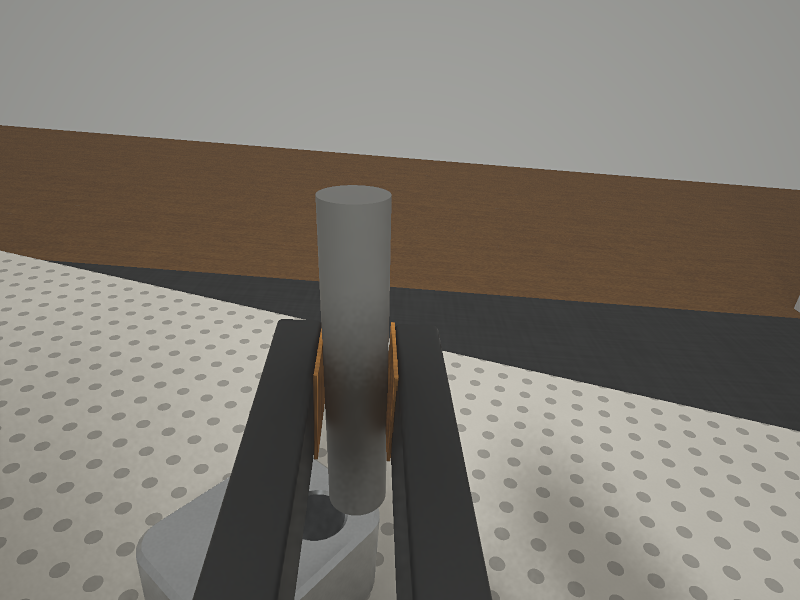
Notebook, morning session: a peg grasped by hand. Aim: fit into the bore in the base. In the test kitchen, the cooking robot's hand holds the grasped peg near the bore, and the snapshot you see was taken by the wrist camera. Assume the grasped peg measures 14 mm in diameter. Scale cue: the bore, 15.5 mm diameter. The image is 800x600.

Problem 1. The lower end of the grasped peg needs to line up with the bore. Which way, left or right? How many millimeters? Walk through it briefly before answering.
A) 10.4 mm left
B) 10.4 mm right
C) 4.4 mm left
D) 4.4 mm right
Tip at x=357, y=492, bore at x=316, y=514
Gap along the axis ≈ 16.0 mm
Pushed straight in, it lands at x=355, y=537
Its miss has a component of 39.4 px right
Scale that way ≈ 3.78 px/mm
Offset = 39.4 / 3.78 = 10.4 mm
=> A
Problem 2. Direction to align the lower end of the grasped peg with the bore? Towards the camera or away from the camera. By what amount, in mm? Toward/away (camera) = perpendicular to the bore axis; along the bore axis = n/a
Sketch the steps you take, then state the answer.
Tip at x=357, y=492, bore at x=316, y=514
Gap along the axis ≈ 16.0 mm
Pushed straight in, it lands at x=355, y=537
Its miss has a component of 24.5 px towards the camera
Scale that way ≈ 3.11 px/mm
Offset = 24.5 / 3.11 = 7.9 mm
=> away, 7.9 mm
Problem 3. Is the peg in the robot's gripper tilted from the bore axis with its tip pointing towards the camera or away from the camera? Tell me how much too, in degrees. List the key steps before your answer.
If it were straight, the peg would be seen about 44° from end-on
It's seen about 44° from end-on
Its rear end leans 44 - 44 = 0°
=> 0°
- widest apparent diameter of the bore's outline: 58 px
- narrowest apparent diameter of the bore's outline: 45 px
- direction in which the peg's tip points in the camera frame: [-0.03, 0.90, 0.44]
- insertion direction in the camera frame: [-0.08, 0.90, 0.43]
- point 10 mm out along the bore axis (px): x=316, y=486
